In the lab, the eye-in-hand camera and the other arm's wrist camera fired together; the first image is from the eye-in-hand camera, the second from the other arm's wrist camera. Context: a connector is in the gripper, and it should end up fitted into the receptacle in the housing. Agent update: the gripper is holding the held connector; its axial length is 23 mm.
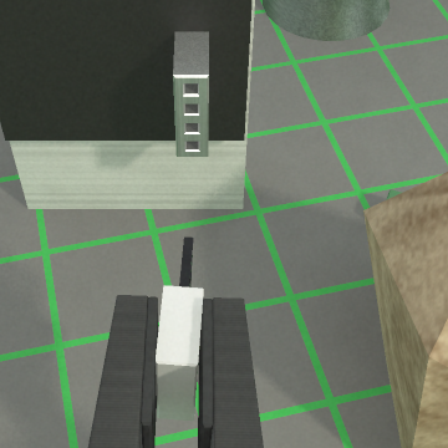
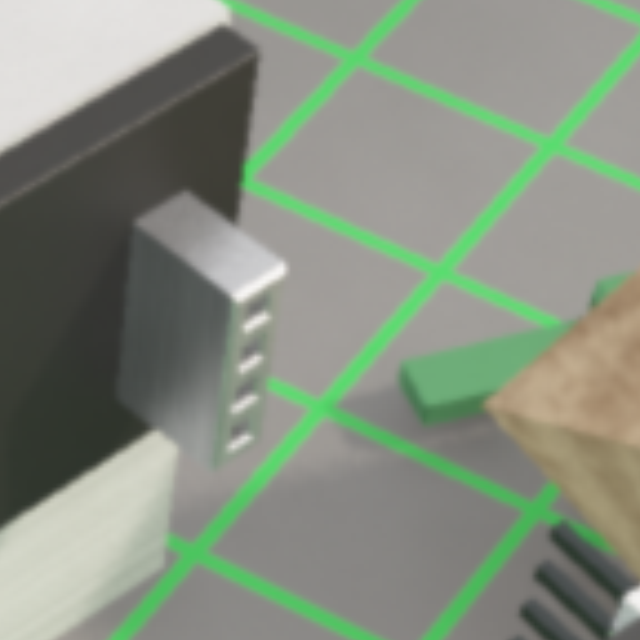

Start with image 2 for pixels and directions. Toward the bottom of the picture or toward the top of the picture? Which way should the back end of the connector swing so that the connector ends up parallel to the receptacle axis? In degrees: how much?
Up, 5°

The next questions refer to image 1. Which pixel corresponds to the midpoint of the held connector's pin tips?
(187, 265)

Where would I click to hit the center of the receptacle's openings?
(191, 119)

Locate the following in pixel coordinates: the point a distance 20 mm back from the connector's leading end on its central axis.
(177, 373)

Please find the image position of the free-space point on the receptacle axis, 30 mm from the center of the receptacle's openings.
(189, 236)

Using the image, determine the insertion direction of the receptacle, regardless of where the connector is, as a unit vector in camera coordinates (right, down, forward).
[0.02, -0.78, 0.62]

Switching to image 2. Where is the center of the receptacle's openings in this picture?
(249, 373)

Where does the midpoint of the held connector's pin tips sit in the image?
(533, 587)

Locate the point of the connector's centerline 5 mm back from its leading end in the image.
(571, 622)

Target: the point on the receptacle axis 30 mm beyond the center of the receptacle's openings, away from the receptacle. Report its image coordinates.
(481, 549)

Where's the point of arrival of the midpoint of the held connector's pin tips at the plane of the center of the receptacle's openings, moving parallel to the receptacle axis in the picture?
(249, 370)

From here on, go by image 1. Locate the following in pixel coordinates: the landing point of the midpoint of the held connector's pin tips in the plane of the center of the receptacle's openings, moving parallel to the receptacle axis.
(190, 117)
